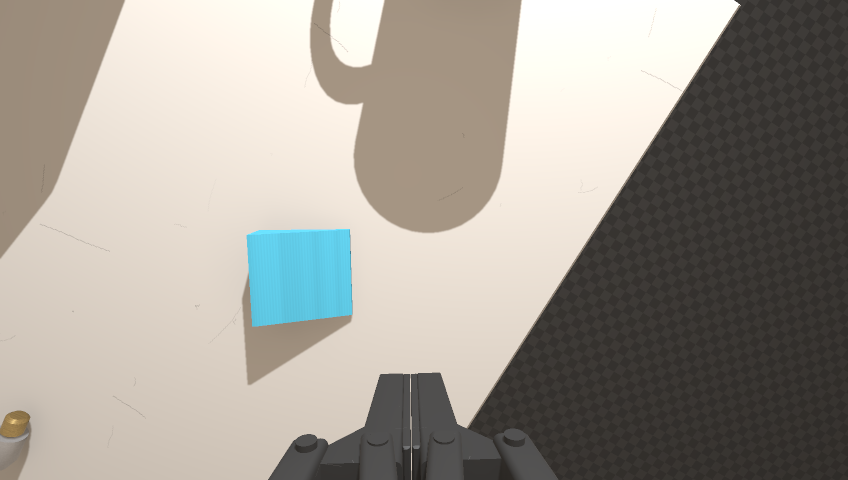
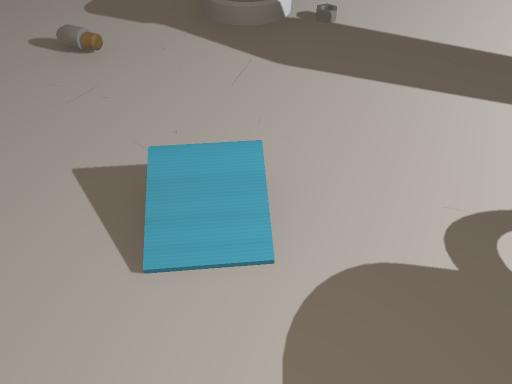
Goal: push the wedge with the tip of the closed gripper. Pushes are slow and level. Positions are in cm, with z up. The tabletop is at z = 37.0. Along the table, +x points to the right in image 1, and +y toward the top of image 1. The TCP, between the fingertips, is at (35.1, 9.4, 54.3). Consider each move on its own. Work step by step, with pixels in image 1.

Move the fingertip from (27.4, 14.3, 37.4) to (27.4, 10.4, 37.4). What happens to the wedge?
Center of mass: (291, 275)
Path: (289, 204) to (292, 264)
The line of the push goes through the center of mass.
That leaves almost no lever to turn it.
Answer: It slides along with almost no turn.

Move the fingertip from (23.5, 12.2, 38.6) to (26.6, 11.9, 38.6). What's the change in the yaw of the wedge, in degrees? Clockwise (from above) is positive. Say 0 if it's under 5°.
Center of mass: (291, 275)
Path: (222, 239) to (273, 243)
Looking along the push, its line passes 2.1 cm left of the center of mass.
Pushing on the left turns it clockwise.
Answer: 28
